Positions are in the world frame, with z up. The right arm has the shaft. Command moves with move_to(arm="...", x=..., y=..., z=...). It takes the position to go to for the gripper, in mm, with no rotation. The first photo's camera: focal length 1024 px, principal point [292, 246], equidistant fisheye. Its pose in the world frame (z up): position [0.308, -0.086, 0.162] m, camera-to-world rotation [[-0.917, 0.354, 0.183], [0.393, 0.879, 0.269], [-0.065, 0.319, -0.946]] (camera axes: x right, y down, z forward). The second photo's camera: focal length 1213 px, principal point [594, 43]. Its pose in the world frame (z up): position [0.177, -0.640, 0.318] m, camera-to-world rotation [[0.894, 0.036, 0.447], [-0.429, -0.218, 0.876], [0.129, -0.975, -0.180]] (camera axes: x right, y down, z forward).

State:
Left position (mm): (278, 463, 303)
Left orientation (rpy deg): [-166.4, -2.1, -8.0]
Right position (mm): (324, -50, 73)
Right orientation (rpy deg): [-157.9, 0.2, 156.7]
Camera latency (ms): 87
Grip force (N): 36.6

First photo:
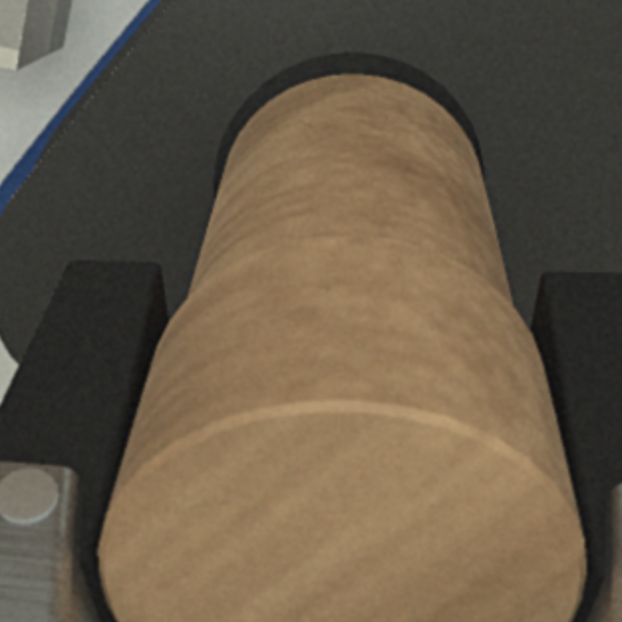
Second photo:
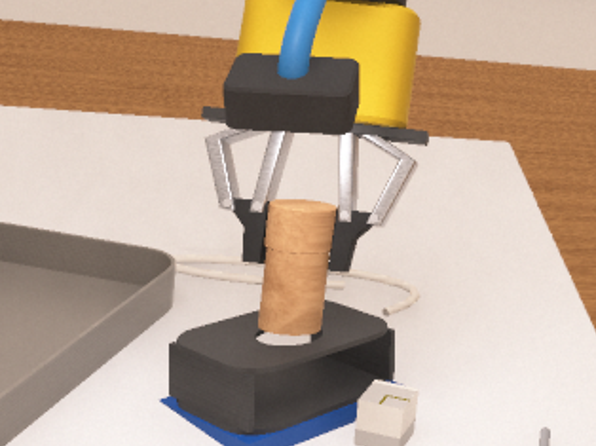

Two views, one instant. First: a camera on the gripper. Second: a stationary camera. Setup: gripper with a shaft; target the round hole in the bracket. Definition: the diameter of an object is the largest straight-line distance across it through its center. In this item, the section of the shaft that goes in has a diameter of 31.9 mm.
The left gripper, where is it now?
(278, 463, 303)
